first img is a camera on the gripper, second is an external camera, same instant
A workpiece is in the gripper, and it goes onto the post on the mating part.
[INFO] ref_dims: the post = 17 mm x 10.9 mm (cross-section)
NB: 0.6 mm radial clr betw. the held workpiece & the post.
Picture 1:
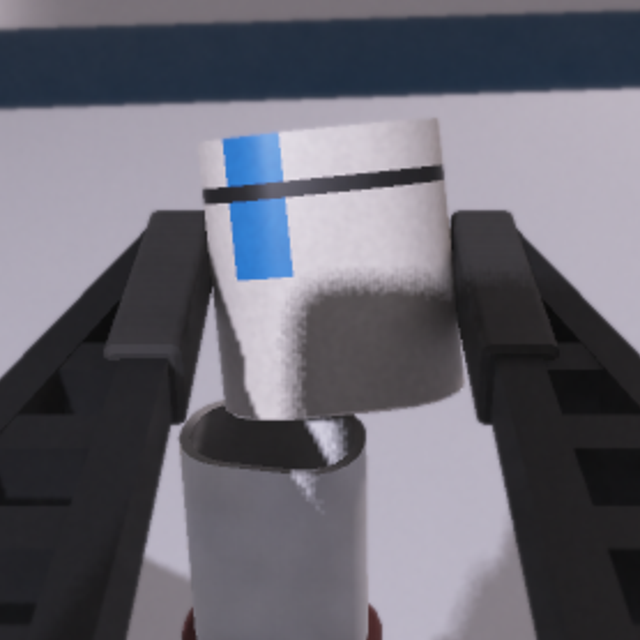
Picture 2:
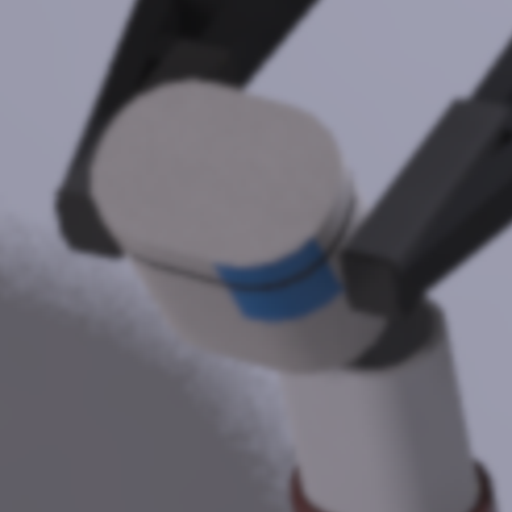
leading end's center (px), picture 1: (344, 395)
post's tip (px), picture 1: (272, 434)
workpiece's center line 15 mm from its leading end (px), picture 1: (328, 229)
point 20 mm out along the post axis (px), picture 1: (263, 231)
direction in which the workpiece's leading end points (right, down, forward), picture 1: [0.10, 0.99, 0.02]
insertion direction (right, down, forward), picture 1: [0.02, 0.94, 0.35]
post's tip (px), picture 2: (356, 319)
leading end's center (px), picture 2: (279, 286)
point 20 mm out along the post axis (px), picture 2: (323, 161)
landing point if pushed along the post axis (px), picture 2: (285, 312)
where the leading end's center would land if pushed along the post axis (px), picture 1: (345, 426)
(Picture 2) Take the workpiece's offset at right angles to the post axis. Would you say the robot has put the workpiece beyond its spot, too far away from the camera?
Yes
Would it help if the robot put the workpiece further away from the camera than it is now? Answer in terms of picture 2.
No
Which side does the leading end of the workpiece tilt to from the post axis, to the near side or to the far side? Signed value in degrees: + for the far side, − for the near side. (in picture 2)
19
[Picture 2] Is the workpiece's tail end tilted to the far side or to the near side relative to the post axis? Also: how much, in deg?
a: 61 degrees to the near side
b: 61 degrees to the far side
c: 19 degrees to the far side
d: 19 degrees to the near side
d
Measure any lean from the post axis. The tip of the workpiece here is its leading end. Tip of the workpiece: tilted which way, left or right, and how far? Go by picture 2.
7° to the right
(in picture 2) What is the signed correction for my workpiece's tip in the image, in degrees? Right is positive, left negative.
-7°
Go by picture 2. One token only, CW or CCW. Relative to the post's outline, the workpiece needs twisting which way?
CW
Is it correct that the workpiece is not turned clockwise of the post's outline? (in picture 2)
Yes
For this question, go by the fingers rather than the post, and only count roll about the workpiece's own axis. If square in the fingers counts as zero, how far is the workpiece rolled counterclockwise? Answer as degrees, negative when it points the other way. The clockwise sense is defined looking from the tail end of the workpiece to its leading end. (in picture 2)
-1
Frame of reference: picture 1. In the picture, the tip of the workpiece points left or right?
right
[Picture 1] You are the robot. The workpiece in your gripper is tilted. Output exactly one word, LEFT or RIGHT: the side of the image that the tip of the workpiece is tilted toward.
RIGHT
